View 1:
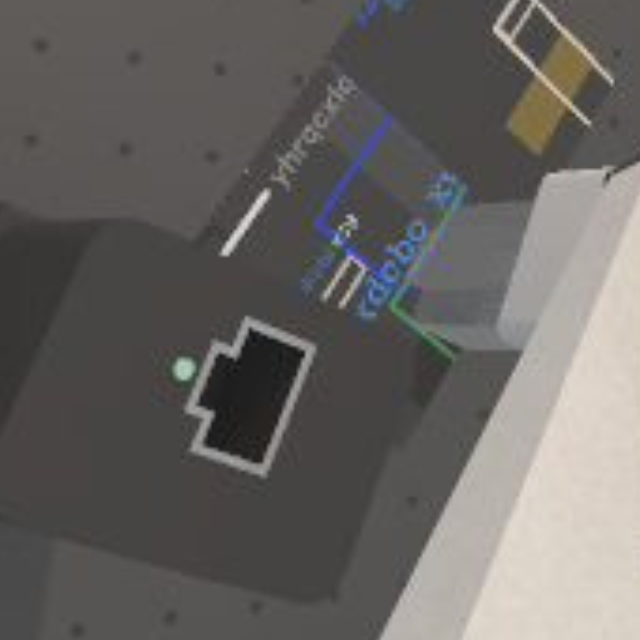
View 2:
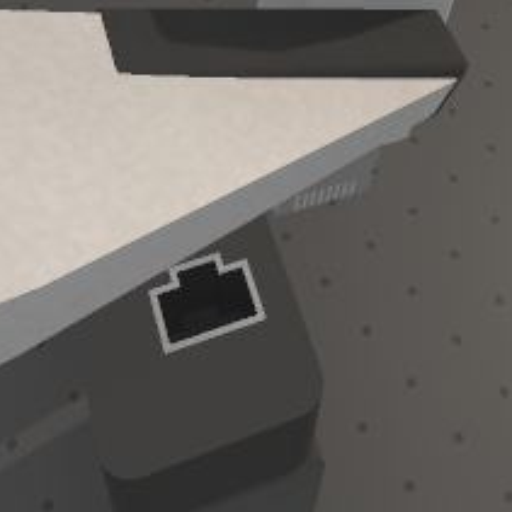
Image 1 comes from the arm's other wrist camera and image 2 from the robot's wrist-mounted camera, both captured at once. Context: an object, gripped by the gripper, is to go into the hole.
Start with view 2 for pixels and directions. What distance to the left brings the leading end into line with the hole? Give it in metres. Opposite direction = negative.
0.0128
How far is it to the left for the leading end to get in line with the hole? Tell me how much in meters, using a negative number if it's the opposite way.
0.0128
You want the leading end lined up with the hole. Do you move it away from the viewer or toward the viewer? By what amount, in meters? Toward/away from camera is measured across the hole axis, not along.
Toward, 0.0044 m
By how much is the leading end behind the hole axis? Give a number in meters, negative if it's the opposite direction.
0.0044
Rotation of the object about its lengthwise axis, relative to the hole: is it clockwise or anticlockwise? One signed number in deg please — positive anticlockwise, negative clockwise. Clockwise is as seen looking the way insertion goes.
0.0
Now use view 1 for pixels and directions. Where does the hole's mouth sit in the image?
(255, 396)
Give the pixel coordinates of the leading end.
(456, 277)
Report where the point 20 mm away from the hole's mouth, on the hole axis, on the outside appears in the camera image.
(363, 411)
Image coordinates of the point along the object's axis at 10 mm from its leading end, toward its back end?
(526, 275)
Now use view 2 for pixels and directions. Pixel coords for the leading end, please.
(312, 180)
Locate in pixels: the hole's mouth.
(207, 304)
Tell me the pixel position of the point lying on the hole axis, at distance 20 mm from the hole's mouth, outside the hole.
(204, 236)
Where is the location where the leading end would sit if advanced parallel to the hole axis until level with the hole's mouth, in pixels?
(301, 275)
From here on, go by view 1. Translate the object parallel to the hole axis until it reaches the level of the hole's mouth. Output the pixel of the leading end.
(308, 273)
